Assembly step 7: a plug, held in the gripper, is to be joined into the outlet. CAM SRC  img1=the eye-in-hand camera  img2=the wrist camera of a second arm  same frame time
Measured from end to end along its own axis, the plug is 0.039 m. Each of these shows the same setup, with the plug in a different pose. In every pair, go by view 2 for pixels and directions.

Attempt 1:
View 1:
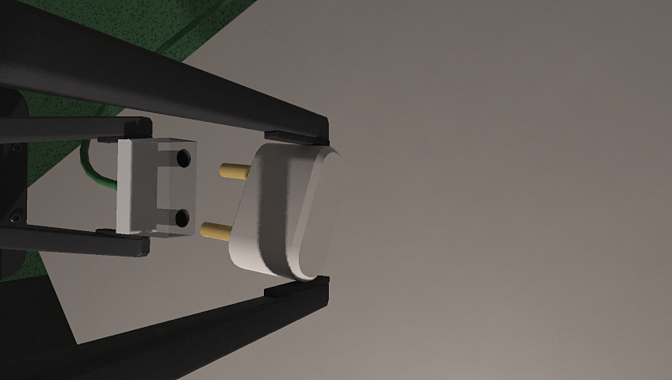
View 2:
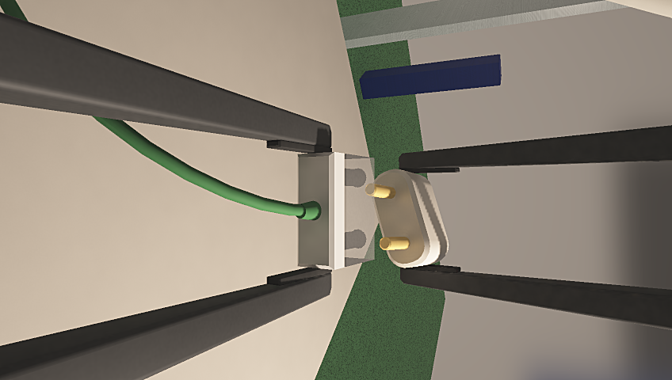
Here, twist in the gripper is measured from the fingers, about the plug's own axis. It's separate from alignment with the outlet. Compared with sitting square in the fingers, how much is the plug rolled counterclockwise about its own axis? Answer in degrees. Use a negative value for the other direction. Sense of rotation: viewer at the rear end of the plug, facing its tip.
-19

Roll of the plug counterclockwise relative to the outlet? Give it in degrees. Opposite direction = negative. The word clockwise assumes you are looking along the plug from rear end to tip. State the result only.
-19

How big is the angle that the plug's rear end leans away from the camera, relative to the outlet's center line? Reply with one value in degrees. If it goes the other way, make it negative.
-1
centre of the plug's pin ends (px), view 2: (377, 216)
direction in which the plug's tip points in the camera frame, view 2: [-0.53, -0.07, -0.84]

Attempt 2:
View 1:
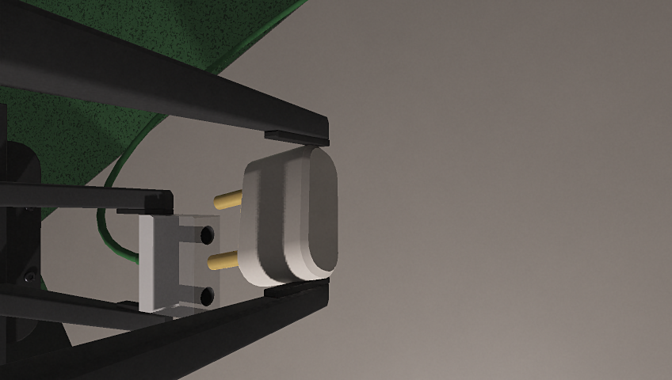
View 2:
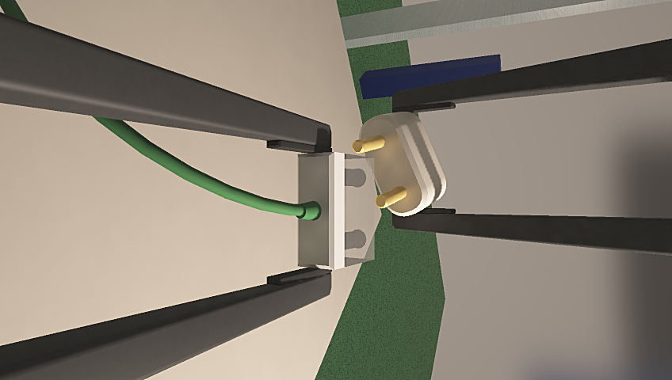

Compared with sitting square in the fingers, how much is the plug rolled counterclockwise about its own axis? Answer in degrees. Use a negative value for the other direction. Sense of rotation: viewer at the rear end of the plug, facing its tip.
-20

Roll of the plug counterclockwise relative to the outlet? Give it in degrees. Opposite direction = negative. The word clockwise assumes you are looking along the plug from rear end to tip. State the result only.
-20

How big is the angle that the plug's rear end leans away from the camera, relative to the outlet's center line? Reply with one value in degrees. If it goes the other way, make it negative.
0
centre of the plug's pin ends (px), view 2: (369, 174)
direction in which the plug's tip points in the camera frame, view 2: [-0.51, 0.20, -0.84]
